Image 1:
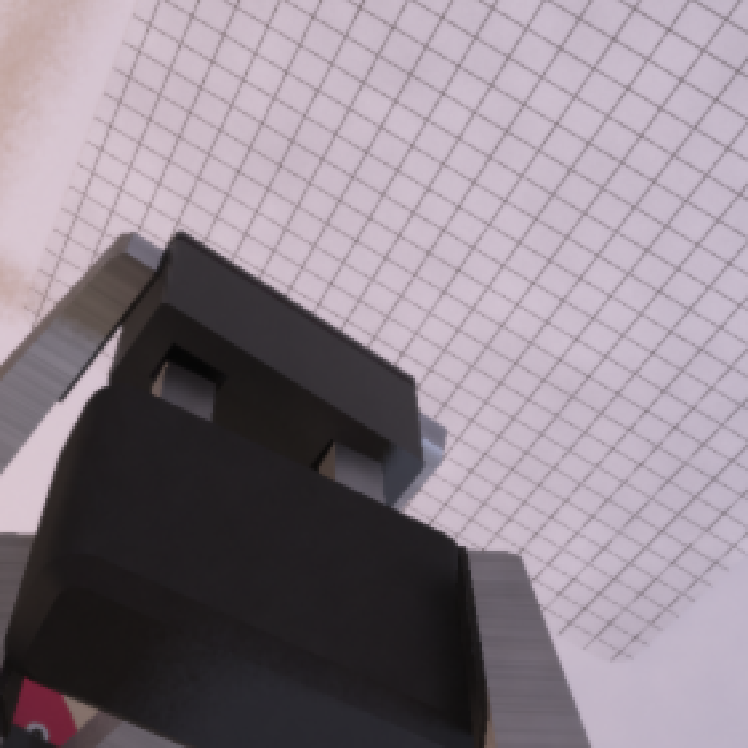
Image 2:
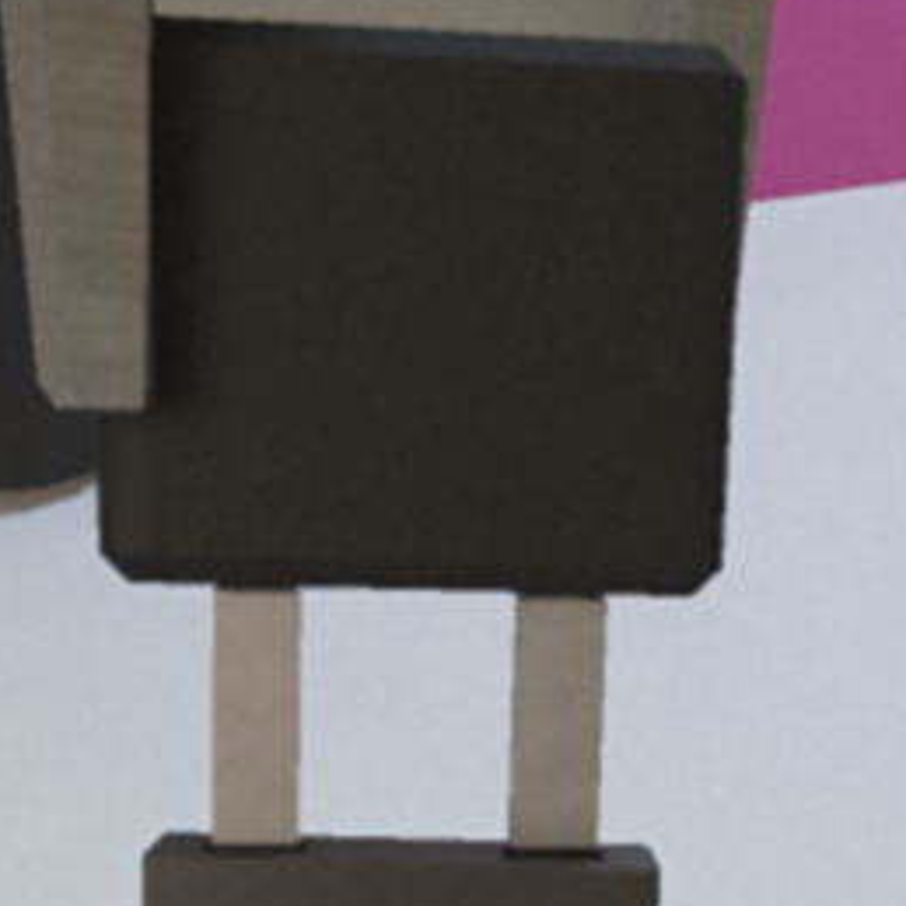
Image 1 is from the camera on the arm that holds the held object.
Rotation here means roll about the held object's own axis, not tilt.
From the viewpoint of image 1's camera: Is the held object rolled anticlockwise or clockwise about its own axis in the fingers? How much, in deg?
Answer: clockwise, 26 degrees
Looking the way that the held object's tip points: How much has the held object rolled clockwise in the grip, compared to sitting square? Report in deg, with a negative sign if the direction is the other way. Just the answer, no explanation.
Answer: 26
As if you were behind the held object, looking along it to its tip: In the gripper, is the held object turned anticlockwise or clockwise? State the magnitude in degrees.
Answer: clockwise, 26 degrees
